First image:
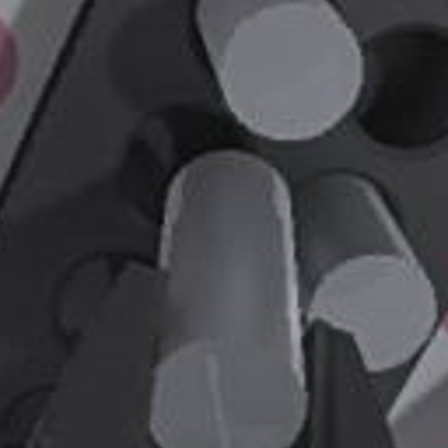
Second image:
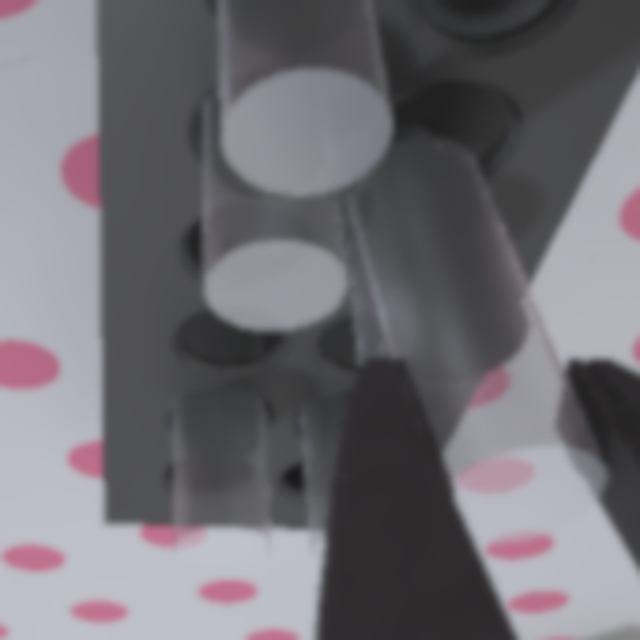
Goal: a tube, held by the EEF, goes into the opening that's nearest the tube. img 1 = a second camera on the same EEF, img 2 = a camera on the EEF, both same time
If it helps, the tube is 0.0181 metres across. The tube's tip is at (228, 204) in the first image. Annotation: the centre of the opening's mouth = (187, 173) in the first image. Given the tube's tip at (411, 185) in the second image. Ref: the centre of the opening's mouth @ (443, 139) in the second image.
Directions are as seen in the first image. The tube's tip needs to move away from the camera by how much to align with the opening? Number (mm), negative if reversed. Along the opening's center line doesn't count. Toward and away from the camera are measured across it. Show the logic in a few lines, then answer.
The first image: tip at (228, 204), opening at (187, 173)
The second image: tip at (411, 185), opening at (443, 139)
Let g be the gap along the axis, d the offset away from the first image's camera, and s the offset to the right in the first image
s ≈ 4.8 mm
In the first image it looks 5.8 mm out along the axis: 0.34 g + 0.94 d - 0.03 s = 5.8
In the second image it looks 5.1 mm out along the axis: 0.7 g - 0.68 d + 0.2 s = 5.1
Solving: g = 8.9 mm, d = 3.1 mm
Answer: -3.1

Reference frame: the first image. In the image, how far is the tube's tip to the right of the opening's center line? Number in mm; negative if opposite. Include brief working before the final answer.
Tip at (228, 204), opening at (187, 173)
Gap along the axis ≈ 8.9 mm
Pushed straight in, it lands at (222, 183)
Its miss has a component of 31.5 px to the right
Scale that way ≈ 6.55 px/mm
Offset = 31.5 / 6.55 = 4.8 mm
Answer: 4.8

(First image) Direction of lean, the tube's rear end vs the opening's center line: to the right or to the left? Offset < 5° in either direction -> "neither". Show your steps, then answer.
Tip at (228, 204)
50 mm back along its center line: (224, 395)
If it were straight, that would be at (275, 365)
The difference has a component of 57.1 px to the left
At about 8.92 px/mm, that's 57.1 / 8.92 = 6.4 mm
Its rear end leans asin(6.4 / 50) = 7° that way, so its tip points to the right
Answer: Left

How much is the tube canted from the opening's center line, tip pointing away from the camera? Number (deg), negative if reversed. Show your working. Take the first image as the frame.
If it were straight, the tube would be seen about 22° from end-on
It's seen about 25° from end-on
Its rear end leans 25 - 22 = 3° further from the camera, so its tip points nearer to the camera
Answer: -3
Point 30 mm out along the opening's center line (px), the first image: (204, 250)
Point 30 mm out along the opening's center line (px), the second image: (477, 302)
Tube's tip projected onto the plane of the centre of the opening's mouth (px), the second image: (403, 141)

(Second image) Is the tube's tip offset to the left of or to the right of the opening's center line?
Left

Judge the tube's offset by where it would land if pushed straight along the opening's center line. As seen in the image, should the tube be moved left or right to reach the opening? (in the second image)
Right
